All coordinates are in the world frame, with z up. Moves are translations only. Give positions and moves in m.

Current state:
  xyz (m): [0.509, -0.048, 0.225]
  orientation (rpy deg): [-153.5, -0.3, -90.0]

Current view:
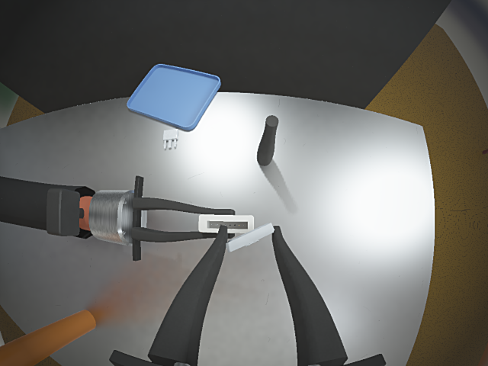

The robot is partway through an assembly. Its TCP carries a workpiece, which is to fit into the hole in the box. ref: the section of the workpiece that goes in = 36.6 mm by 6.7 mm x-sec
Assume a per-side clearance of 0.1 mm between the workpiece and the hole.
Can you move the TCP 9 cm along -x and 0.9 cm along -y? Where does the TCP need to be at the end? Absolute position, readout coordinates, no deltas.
[0.419, -0.057, 0.225]
